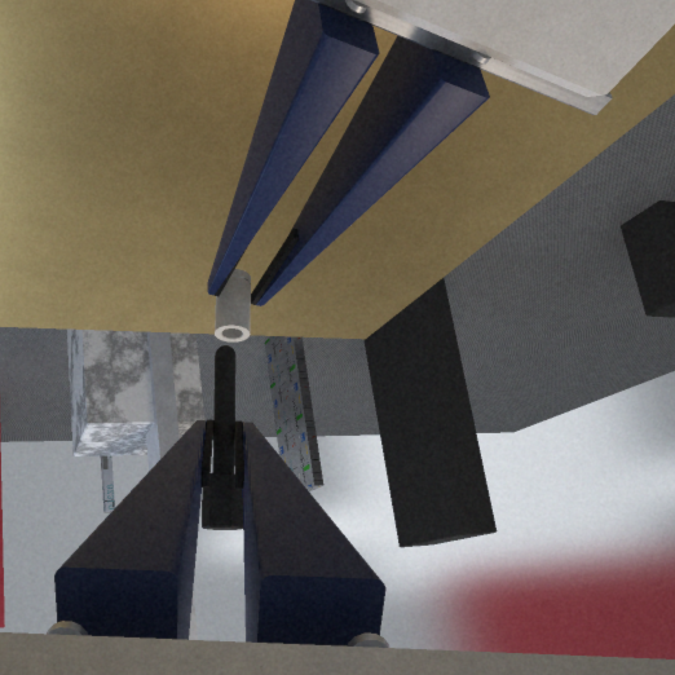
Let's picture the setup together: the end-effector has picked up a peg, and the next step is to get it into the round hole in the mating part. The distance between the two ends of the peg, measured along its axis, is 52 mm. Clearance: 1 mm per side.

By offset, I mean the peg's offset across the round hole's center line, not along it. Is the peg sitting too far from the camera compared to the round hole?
No
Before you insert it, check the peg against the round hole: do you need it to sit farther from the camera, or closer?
Farther
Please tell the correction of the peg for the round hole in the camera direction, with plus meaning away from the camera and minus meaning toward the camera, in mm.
+49.1 mm
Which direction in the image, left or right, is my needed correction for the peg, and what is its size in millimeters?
Right, 2.0 mm
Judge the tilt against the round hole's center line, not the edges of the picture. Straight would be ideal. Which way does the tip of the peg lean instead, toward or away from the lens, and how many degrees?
Toward the lens, 6.7°
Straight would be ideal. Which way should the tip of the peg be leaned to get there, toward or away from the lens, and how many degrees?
Away from the lens, 6.7°
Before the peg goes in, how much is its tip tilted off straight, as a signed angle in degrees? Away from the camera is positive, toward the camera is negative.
-6.7°
